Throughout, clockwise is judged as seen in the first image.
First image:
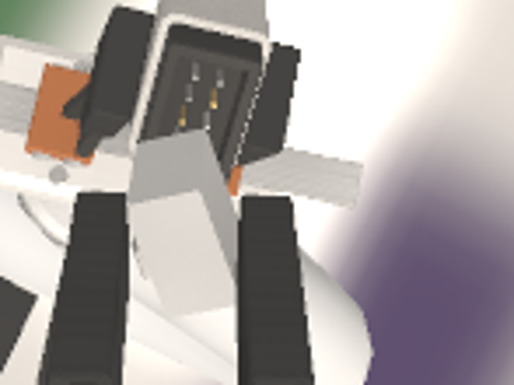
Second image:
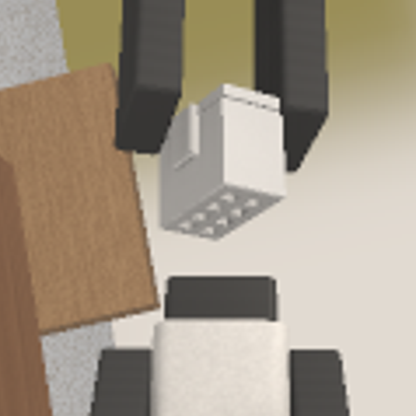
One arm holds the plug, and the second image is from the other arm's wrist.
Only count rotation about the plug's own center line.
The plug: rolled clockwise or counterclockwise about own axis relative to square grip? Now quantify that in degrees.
Counterclockwise, 18°

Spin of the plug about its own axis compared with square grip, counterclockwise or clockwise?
Counterclockwise
